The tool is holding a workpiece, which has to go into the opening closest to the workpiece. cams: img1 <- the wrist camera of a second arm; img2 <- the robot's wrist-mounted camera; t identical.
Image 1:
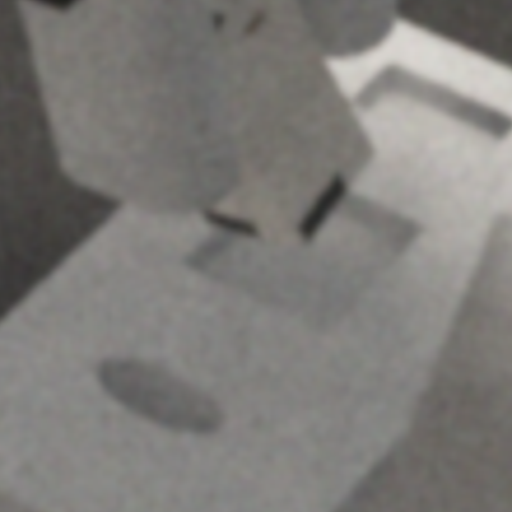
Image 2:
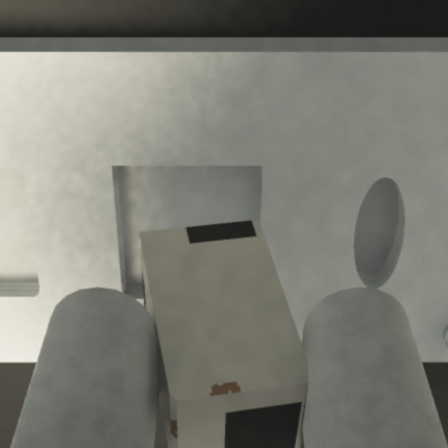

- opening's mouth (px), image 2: (189, 235)
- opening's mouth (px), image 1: (304, 244)
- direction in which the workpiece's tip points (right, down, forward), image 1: [0.33, 0.66, 0.68]
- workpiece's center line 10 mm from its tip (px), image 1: (257, 133)
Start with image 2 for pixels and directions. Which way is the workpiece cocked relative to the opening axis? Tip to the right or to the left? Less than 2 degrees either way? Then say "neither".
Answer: left
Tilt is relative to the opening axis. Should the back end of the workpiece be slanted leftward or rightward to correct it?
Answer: It should be slanted leftward.
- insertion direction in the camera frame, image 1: [-0.01, 0.70, 0.71]
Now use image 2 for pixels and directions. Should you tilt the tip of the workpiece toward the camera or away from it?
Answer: away
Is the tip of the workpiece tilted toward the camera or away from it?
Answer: toward
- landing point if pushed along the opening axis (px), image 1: (295, 252)
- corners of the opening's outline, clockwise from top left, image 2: (111, 165), (262, 165), (259, 299), (122, 299)
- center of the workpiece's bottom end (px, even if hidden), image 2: (198, 267)
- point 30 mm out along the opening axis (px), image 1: (294, 58)
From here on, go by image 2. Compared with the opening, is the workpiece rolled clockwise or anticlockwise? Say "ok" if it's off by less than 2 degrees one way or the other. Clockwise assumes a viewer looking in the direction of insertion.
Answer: ok
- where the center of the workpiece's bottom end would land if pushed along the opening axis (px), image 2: (200, 236)
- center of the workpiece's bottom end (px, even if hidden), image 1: (291, 191)
